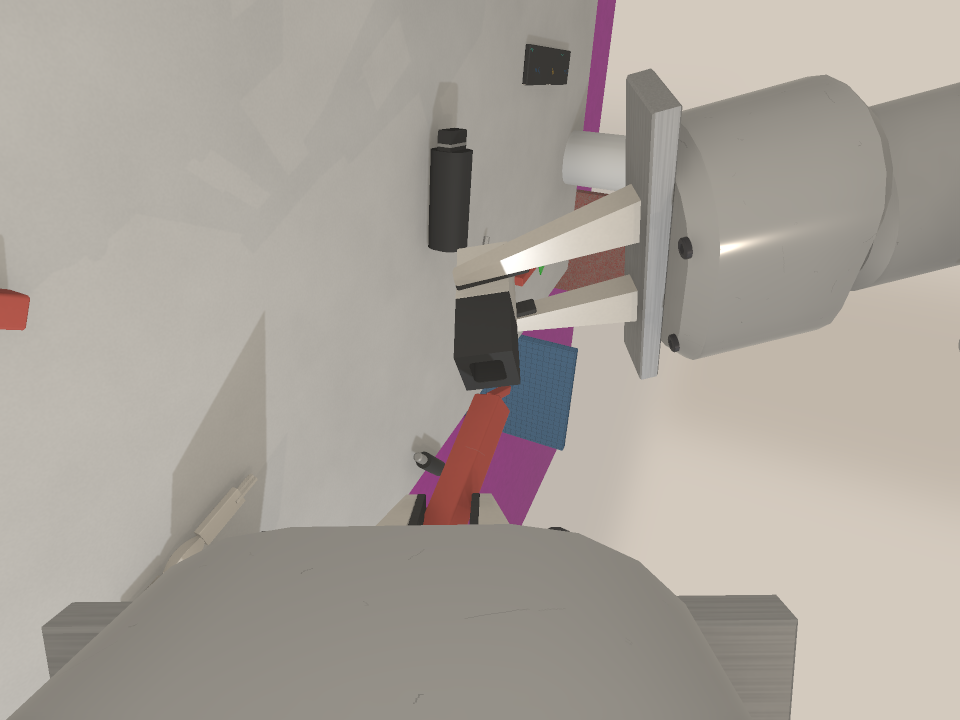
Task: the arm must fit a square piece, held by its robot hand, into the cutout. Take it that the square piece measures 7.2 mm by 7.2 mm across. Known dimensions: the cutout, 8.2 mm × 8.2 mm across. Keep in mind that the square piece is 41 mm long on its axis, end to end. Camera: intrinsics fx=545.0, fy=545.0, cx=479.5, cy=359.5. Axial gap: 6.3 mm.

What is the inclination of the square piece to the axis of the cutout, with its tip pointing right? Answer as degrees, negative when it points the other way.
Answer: 20
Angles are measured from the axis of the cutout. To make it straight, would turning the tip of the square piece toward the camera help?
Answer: No
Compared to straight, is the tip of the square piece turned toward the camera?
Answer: Yes
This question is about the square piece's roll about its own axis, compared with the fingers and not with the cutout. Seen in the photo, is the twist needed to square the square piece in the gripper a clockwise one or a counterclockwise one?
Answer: It's a clockwise twist.
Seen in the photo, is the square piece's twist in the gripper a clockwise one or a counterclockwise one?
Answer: It's a counterclockwise twist.
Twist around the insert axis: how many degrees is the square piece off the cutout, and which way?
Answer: 14°, counterclockwise
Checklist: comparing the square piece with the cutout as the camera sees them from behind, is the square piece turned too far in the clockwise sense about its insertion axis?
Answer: No
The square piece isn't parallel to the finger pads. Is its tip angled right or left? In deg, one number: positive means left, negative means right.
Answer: -20
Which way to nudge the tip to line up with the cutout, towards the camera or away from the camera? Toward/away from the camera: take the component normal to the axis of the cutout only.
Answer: towards
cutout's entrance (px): (488, 371)
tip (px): (492, 401)
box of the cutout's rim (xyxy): [468, 359, 507, 383]
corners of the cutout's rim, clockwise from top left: (468, 363), (501, 359), (507, 379), (475, 383)
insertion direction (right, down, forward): [0.00, -0.79, 0.61]
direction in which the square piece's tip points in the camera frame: [0.34, -0.79, 0.50]
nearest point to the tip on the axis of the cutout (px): (488, 393)
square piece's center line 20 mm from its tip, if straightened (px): (494, 478)
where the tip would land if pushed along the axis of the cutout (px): (492, 380)
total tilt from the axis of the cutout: 21°
